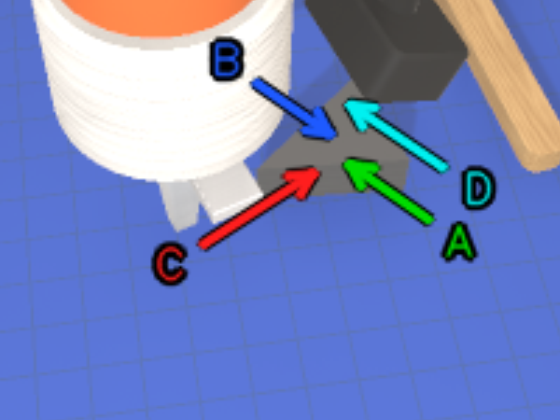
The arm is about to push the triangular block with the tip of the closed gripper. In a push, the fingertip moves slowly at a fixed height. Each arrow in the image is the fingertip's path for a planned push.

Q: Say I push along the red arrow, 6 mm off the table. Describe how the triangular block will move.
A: It slides, and turns clockwise by about 25° (seen from above).
